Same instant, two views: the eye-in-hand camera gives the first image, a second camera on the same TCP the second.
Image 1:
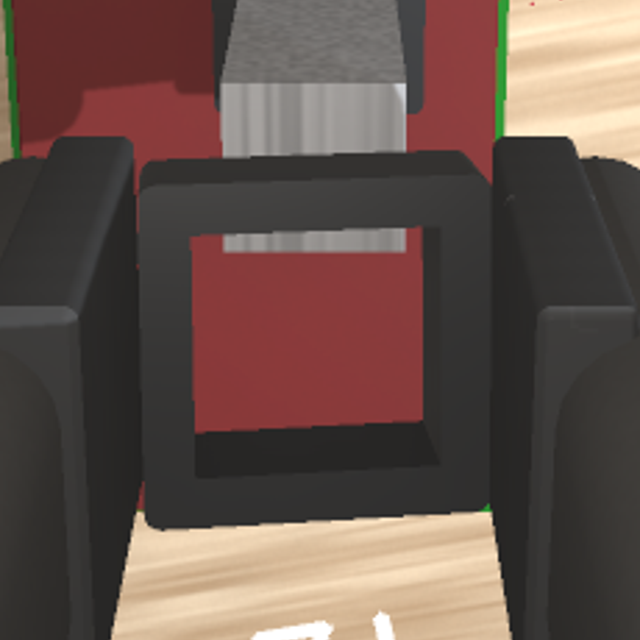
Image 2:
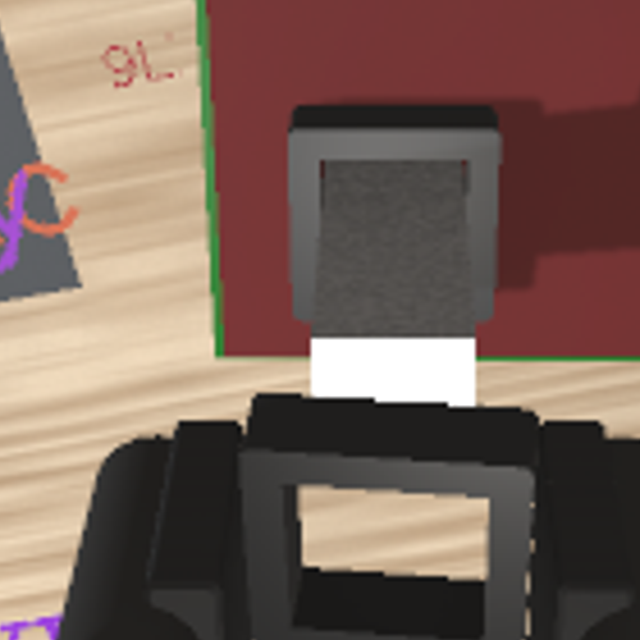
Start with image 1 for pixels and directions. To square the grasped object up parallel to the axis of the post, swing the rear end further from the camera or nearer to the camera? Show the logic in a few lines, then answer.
Leading end at (308, 314)
10 mm back along its center line: (321, 364)
If it were straight, that would be at (305, 389)
The difference has a component of 23.4 px nearer to the camera
At about 13.2 px/mm, that's 23.4 / 13.2 = 1.8 mm
Its rear end leans asin(1.8 / 10) = 10° that way, so its leading end points further from the camera
Final answer: Further
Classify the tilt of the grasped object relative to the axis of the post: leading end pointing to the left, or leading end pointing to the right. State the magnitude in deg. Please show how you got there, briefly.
Leading end at (308, 314)
10 mm back along its center line: (321, 364)
If it were straight, that would be at (305, 389)
The difference has a component of 14.7 px to the right
At about 14.87 px/mm, that's 14.7 / 14.87 = 1.0 mm
Its rear end leans asin(1.0 / 10) = 6° that way, so its leading end points to the left
Final answer: Left, 6°
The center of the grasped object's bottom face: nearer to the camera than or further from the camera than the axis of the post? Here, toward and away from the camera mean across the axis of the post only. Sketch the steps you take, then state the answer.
Image 1: leading end at (308, 314), post at (313, 169)
Image 2: leading end at (395, 504), post at (393, 410)
Let g be the gap along the axis, d the offset away from image 1's camera, and s the offset to the right in image 1
s ≈ -0.1 mm
In image 1 it looks 10.6 mm out along the axis: 0.4 g + 0.91 d = 10.6
In image 2 it looks 8.2 mm out along the axis: 0.5 g - 0.87 d - 0.03 s = 8.2
Solving: g = 20.8 mm, d = 2.5 mm
Final answer: Further
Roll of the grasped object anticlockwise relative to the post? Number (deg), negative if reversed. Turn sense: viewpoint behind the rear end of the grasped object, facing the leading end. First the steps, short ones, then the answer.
Across its leading end, its midline runs from (142, 322) to (469, 307)
Matched to the post, that would run from (142, 322) to (469, 307)
So it's rolled about 0°
Final answer: 0
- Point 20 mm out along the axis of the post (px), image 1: (310, 280)
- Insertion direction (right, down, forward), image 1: [0.00, -0.27, 0.96]
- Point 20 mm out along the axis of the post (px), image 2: (393, 522)
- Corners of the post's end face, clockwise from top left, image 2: (310, 338), (476, 338), (471, 479), (314, 479)
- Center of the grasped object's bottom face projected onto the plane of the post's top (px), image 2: (395, 389)
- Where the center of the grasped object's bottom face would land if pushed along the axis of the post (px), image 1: (311, 194)
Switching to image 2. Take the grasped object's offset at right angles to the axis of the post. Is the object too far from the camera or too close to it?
Too close to the camera, by 2.4 mm.
